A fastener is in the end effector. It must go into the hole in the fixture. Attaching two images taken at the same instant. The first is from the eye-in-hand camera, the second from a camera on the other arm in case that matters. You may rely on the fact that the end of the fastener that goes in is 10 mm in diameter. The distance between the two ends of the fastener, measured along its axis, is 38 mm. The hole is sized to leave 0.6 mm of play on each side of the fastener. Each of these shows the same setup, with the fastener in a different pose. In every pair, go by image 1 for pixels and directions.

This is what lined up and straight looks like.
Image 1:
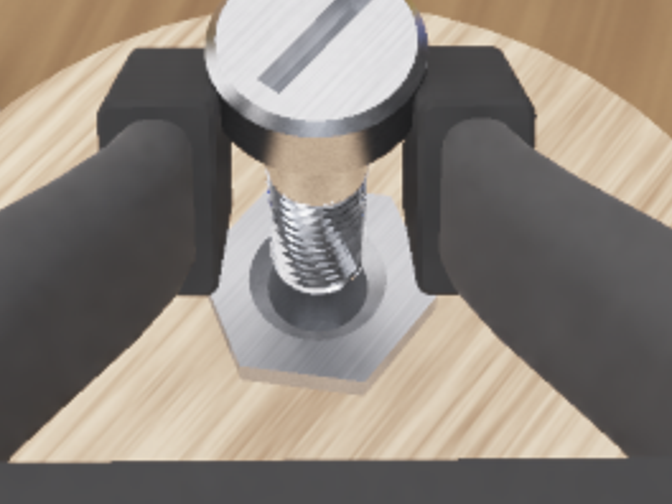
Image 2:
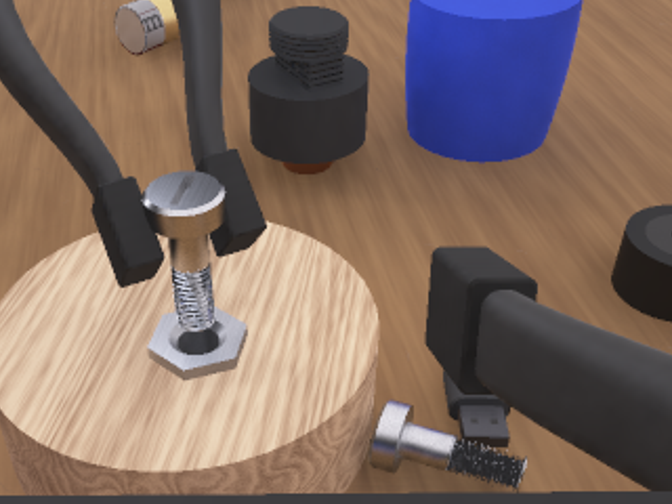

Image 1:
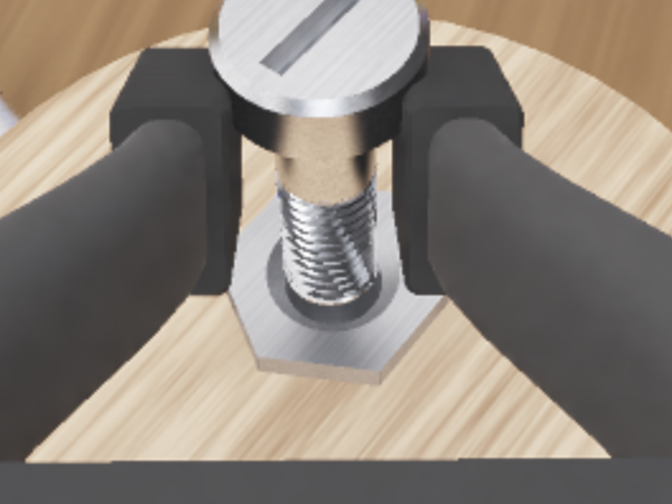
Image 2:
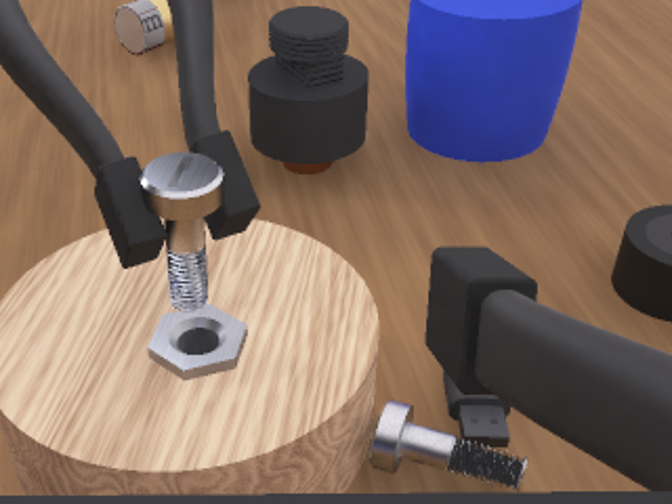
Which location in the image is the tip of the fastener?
(330, 267)
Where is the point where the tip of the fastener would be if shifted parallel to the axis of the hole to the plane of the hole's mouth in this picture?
(331, 306)
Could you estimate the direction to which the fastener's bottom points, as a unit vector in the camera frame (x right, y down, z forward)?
[0.02, 0.59, 0.81]

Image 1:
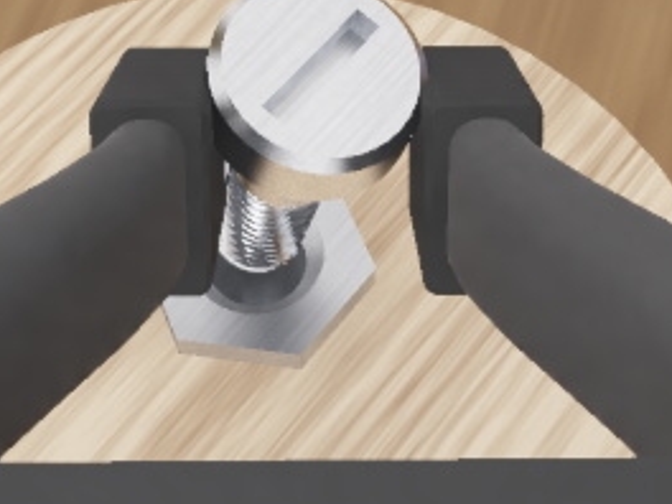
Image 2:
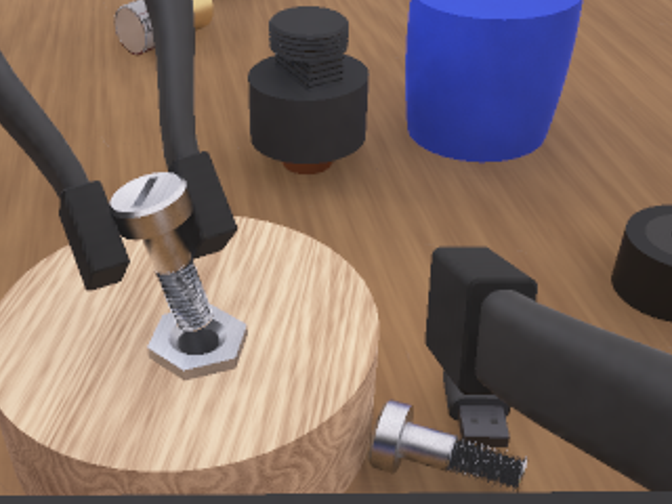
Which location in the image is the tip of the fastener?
(256, 230)
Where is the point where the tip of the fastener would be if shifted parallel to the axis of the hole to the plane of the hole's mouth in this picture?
(258, 253)
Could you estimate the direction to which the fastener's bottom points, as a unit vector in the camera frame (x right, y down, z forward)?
[-0.20, 0.39, 0.90]

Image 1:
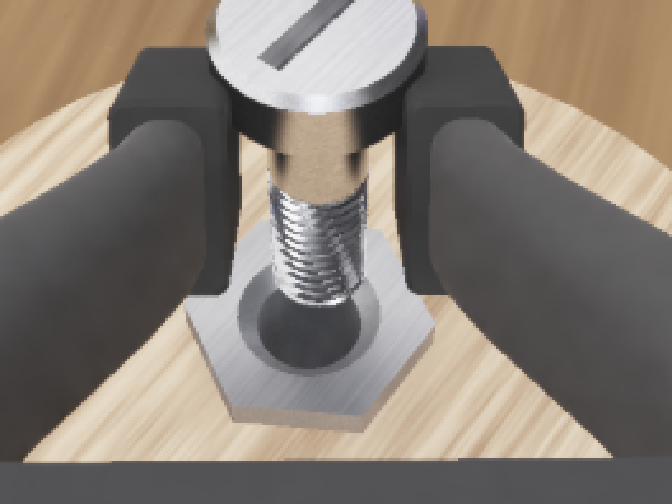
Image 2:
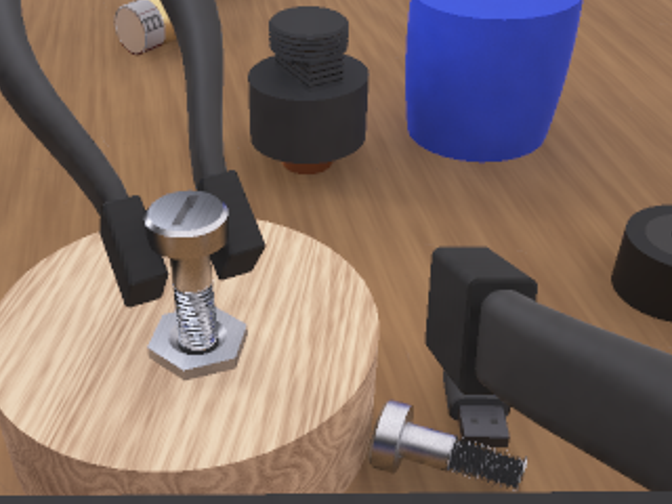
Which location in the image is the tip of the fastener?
(319, 270)
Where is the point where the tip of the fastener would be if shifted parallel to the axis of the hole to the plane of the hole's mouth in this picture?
(319, 282)
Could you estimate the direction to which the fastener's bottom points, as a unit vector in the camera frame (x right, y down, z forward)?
[-0.01, 0.60, 0.80]

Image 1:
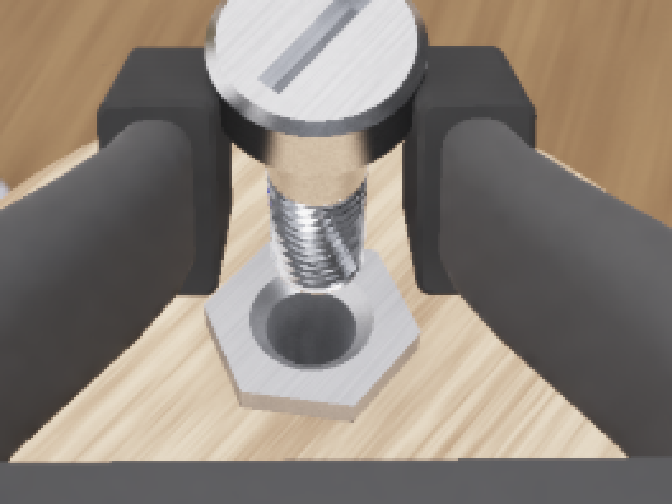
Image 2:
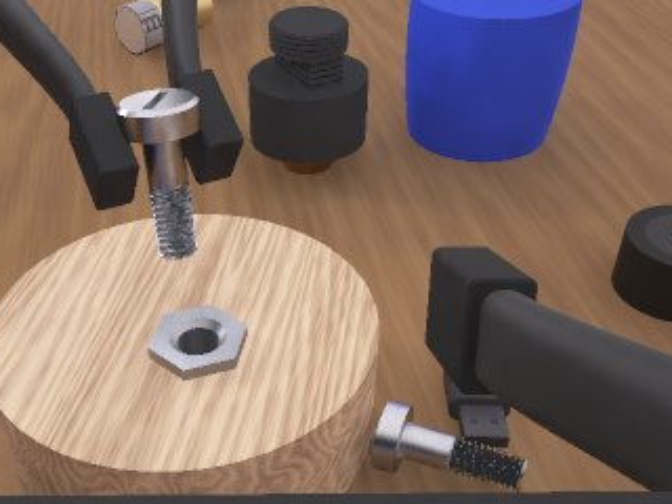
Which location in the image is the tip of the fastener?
(317, 254)
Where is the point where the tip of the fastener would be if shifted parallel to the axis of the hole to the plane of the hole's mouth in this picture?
(314, 368)
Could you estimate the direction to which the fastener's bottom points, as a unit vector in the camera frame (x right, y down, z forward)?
[-0.01, 0.52, 0.86]

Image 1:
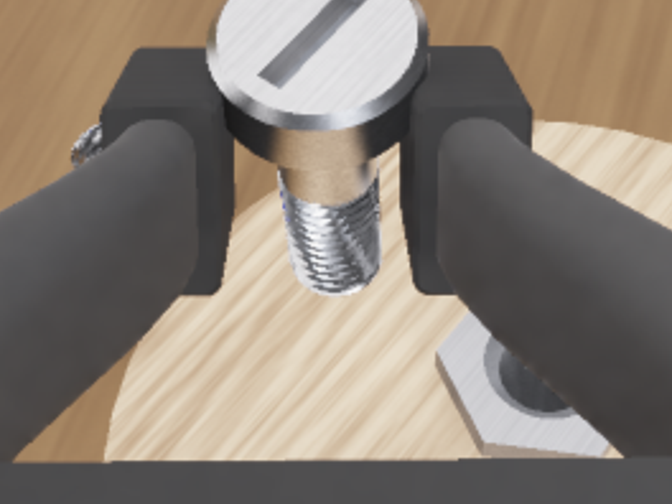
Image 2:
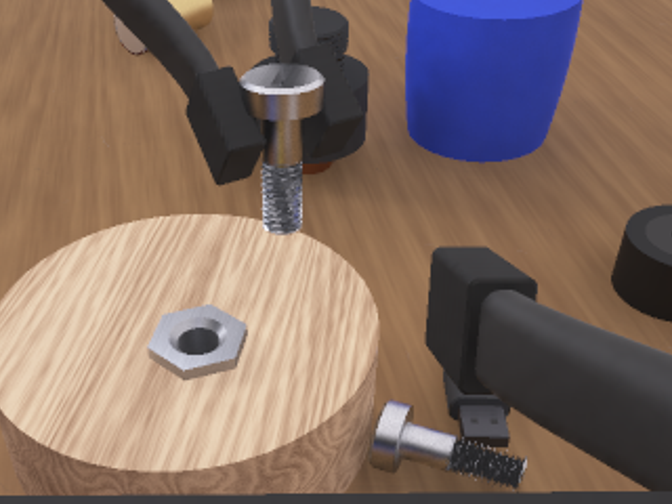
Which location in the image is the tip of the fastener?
(336, 258)
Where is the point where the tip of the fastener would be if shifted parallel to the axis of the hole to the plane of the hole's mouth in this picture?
(334, 374)
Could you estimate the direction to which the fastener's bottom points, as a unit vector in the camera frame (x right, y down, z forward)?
[0.04, 0.54, 0.84]
